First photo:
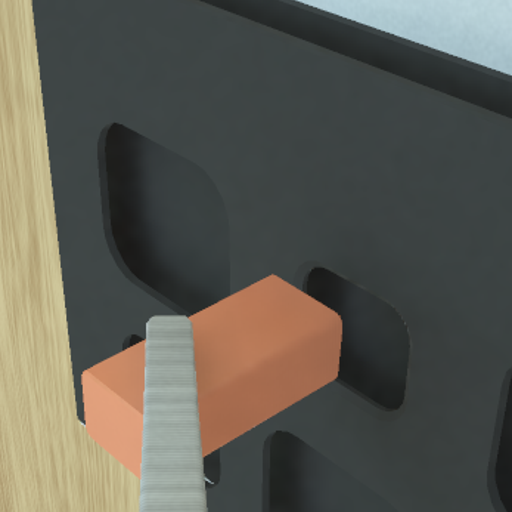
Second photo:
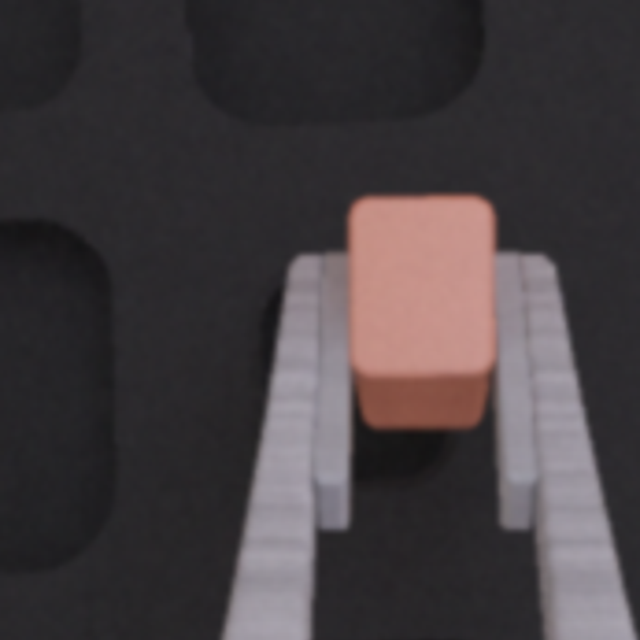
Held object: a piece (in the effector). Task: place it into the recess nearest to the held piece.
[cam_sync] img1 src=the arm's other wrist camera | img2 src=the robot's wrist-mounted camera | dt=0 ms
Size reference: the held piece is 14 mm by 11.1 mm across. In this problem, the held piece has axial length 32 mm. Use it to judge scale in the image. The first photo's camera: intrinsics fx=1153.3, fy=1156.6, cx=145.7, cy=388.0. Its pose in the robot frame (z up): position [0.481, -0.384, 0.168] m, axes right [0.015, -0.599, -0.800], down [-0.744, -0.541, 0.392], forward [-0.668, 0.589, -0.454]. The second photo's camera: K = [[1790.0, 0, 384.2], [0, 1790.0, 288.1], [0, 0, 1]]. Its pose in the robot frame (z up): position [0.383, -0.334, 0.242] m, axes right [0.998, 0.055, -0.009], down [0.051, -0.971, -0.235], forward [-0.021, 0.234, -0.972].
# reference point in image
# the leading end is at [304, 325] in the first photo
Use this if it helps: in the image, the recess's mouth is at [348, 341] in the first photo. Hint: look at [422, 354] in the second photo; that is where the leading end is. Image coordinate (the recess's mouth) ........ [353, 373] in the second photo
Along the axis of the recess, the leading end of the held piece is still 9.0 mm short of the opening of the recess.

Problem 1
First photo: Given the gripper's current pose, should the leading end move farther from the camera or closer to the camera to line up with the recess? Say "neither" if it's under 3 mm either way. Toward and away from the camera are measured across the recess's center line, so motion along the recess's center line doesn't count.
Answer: Farther

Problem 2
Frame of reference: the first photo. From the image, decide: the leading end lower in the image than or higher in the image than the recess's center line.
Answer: Higher
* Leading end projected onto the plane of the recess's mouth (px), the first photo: [351, 302]

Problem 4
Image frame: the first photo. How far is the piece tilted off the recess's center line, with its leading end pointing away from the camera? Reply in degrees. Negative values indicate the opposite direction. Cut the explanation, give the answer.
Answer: 1
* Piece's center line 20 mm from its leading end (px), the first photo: [192, 387]
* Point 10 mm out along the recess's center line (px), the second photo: [350, 353]
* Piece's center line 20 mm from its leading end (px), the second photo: [422, 314]

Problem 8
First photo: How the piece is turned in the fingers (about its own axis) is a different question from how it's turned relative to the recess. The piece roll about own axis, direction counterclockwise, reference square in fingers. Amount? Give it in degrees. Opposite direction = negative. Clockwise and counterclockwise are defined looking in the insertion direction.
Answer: 0
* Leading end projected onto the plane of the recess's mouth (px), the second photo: [420, 372]
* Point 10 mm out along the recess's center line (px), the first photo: [296, 368]

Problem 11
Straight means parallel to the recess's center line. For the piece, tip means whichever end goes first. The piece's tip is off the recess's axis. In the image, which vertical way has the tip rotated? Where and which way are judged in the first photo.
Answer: Up

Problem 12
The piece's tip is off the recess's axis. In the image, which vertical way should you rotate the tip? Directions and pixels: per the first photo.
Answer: Down
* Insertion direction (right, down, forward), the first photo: [0.80, -0.39, 0.45]

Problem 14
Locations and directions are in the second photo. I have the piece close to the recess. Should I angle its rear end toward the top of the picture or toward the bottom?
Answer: Top

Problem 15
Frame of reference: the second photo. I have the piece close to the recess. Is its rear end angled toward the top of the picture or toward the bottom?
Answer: Bottom

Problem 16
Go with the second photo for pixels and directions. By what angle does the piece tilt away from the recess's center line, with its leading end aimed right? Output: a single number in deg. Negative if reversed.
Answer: 1
